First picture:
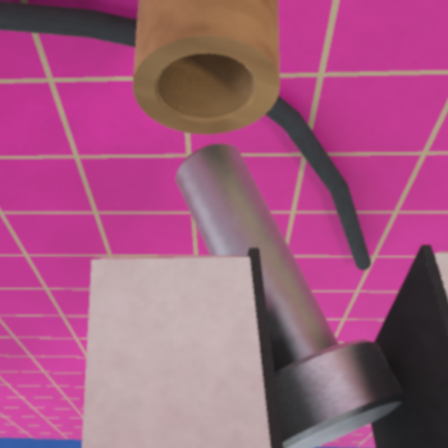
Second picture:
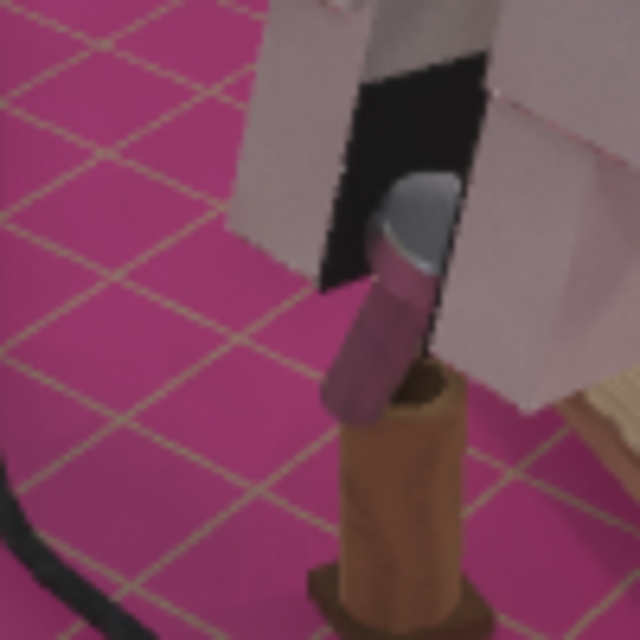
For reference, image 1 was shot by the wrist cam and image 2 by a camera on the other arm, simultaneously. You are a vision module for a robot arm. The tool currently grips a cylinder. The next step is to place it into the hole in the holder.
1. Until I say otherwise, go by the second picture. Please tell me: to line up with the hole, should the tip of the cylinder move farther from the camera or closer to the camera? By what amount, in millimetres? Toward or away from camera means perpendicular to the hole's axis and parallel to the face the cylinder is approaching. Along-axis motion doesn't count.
6.8 mm farther

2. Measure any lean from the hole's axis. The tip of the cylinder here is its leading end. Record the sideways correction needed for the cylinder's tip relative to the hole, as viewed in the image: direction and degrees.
Right, 18°

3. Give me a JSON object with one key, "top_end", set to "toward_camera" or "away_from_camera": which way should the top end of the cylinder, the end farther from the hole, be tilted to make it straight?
{"top_end": "away_from_camera"}
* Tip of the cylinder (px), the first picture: (204, 161)
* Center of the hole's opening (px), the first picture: (205, 90)
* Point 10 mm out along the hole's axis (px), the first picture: (203, 180)
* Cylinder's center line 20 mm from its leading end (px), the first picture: (285, 325)
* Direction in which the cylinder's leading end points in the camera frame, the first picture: [-0.36, -0.87, 0.35]
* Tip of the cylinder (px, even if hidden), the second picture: (350, 401)
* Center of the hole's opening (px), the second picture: (403, 380)
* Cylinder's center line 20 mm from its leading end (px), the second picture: (411, 289)
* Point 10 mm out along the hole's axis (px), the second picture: (404, 304)
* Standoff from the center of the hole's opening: 2.2 mm
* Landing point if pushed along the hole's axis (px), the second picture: (350, 418)
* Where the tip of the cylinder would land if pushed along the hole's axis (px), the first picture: (205, 144)
